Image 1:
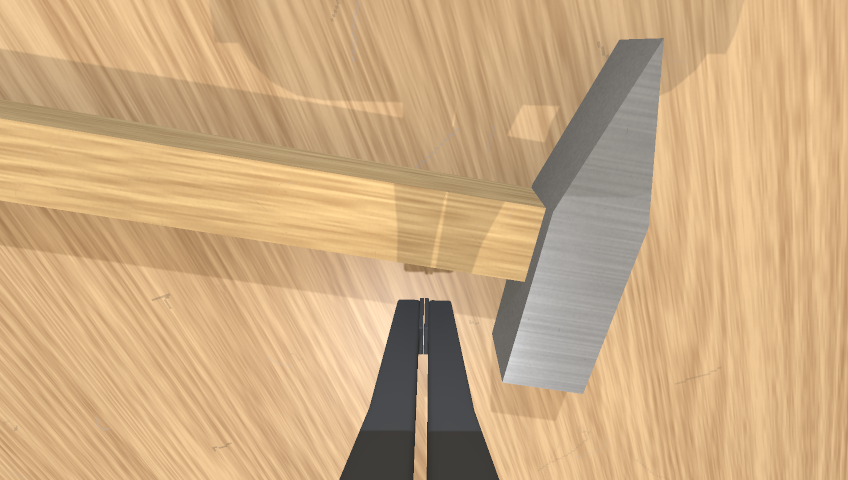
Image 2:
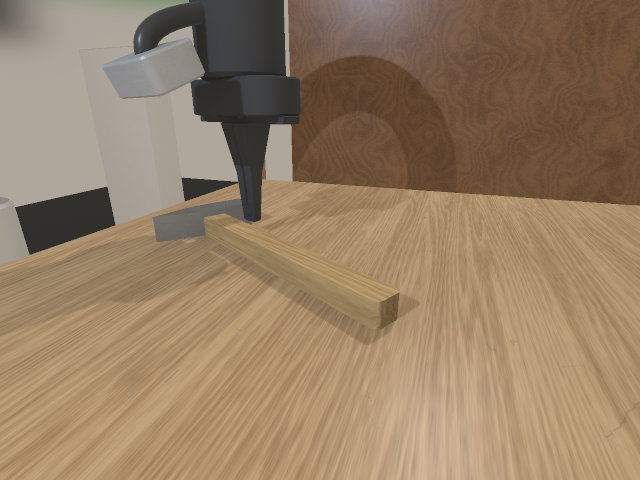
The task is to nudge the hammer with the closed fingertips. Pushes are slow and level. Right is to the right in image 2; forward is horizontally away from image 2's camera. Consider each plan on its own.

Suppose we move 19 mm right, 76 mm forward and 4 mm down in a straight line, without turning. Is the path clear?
Yes.

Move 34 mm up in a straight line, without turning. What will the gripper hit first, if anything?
Nothing

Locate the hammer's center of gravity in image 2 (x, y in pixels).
(219, 221)

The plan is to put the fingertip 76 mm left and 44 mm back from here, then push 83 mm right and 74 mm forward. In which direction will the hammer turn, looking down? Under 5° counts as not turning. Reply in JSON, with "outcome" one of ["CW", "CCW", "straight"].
{"outcome": "CCW"}

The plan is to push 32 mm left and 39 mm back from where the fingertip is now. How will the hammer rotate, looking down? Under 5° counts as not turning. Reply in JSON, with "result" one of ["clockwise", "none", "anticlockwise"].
{"result": "clockwise"}

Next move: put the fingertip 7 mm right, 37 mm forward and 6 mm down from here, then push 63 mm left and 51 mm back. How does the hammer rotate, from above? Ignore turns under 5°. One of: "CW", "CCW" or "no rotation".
CCW

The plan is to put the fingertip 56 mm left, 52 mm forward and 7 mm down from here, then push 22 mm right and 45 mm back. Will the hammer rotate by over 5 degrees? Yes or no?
No

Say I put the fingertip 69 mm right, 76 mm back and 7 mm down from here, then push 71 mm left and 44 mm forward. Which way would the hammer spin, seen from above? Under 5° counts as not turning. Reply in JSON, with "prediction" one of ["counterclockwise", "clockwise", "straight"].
{"prediction": "clockwise"}
